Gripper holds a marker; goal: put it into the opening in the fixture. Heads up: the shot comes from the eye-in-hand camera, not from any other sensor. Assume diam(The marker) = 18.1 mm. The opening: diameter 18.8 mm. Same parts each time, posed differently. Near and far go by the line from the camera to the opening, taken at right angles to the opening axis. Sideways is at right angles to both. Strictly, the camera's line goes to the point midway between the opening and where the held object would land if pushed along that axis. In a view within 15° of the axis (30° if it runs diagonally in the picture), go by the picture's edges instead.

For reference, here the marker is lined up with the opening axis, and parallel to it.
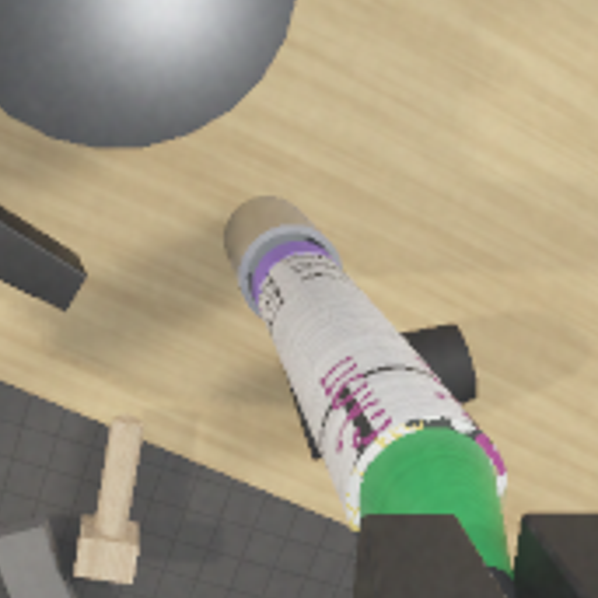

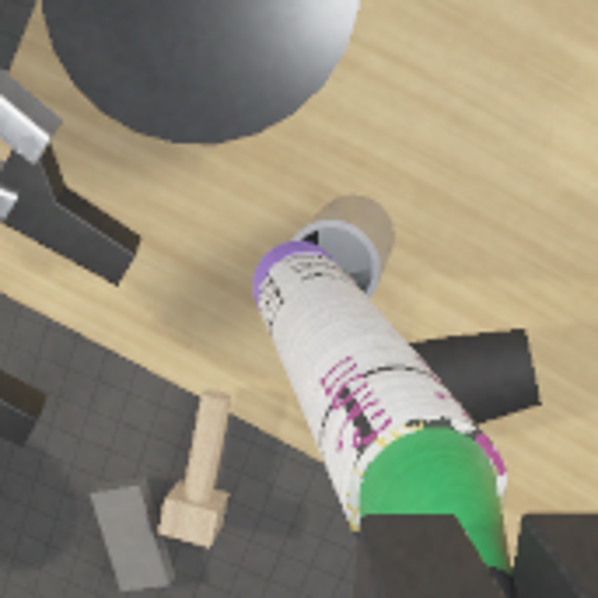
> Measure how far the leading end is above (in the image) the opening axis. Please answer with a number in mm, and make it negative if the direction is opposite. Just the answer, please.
1
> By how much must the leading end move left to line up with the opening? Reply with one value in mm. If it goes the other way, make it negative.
-4
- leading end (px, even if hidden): [296, 284]
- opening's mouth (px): [331, 268]
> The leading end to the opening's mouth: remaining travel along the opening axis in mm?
Can't tell exactly from nearly end-on: probably 10 to 35 mm. A look from the side would help.

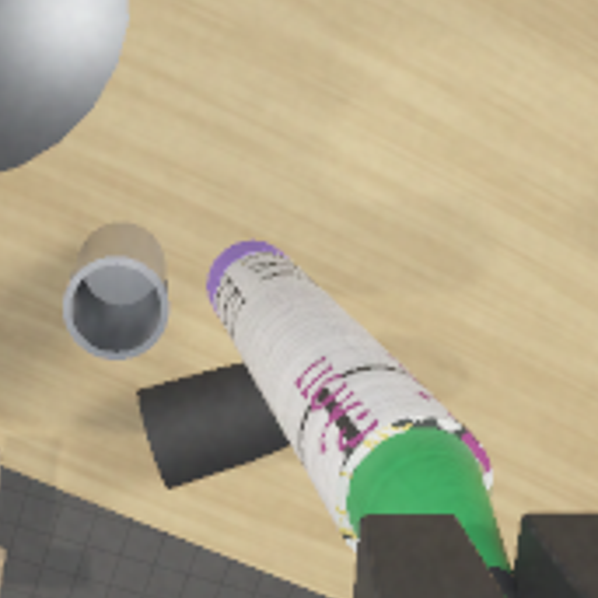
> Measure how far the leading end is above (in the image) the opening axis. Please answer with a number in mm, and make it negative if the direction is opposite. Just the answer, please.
7
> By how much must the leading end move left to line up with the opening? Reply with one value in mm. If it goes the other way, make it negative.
27
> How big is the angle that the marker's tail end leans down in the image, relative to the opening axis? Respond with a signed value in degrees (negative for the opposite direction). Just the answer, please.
0.1
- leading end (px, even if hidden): [250, 283]
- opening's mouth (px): [116, 309]
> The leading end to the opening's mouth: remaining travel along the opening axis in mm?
Can't tell exactly from nearly end-on: probably 0 to 14 mm. A look from the side would help.

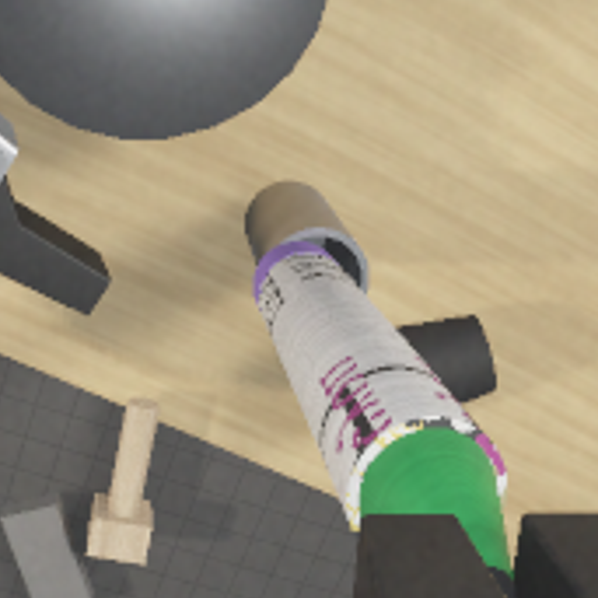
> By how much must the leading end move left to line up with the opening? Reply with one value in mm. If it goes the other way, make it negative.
-4
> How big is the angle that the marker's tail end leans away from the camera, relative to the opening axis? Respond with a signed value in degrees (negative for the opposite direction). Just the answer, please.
-4.5
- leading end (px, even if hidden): [296, 284]
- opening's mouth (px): [317, 279]
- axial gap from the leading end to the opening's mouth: 3 mm

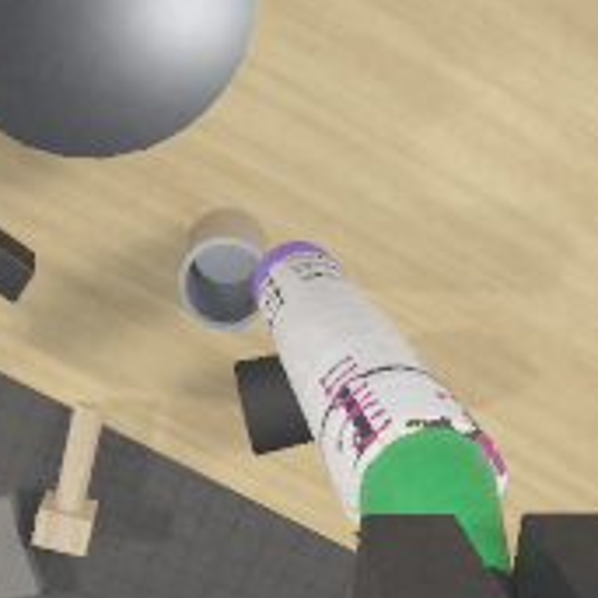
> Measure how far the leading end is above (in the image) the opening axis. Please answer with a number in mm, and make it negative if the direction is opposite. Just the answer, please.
6
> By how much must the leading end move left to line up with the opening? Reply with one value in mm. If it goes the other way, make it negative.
15
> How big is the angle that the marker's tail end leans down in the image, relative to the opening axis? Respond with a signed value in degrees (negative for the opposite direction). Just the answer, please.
-0.3
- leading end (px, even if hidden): [296, 284]
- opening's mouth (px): [225, 284]
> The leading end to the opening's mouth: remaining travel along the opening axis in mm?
Can't tell exactly from nearly end-on: probably 12 to 38 mm. A look from the side would help.

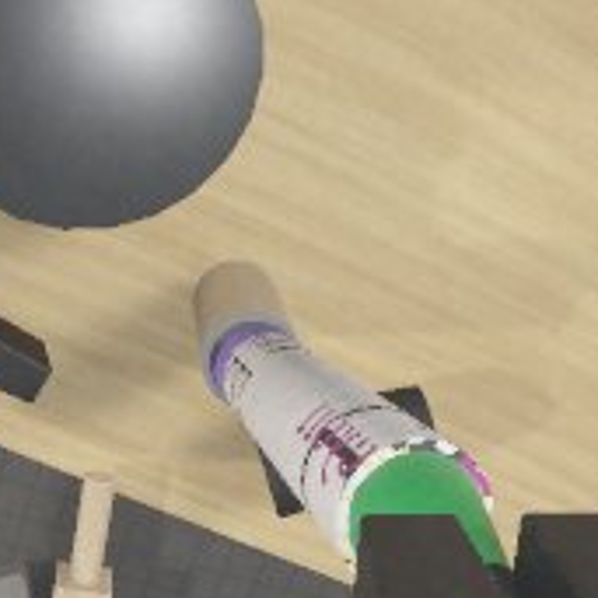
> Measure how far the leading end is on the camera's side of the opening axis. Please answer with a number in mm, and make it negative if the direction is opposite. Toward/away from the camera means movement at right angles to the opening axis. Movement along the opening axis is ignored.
2
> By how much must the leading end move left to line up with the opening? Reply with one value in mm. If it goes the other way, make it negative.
1
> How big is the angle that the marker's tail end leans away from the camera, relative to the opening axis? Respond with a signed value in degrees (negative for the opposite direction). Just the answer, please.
-9.3
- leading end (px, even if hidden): [258, 369]
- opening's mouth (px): [252, 362]
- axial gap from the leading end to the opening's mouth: 10 mm

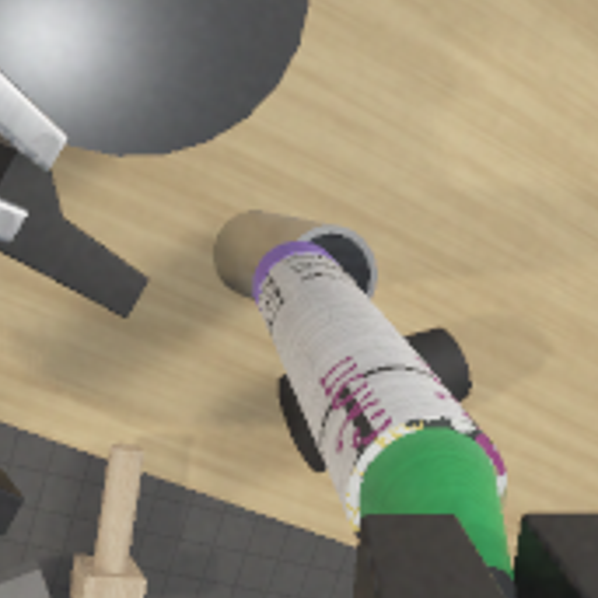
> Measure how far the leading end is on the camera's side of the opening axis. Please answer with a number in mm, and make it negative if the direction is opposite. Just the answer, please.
9
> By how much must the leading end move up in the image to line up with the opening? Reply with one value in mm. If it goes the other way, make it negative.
4
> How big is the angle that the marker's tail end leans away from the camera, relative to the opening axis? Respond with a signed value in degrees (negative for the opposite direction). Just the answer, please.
-11.5
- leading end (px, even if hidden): [296, 284]
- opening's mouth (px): [330, 277]
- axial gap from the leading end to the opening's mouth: 5 mm

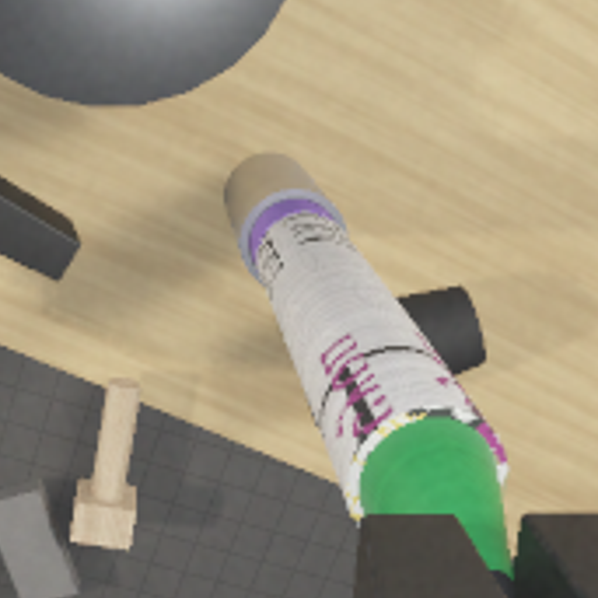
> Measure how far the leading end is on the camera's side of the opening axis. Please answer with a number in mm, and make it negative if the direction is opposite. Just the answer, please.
0
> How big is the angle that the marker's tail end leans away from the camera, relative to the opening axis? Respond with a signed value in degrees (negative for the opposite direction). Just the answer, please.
0.2
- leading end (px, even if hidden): [294, 241]
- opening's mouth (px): [294, 242]
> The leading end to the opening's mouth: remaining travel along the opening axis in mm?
Can't tell exactly at this size: probably 0 to 9 mm. A closer look would settle it.
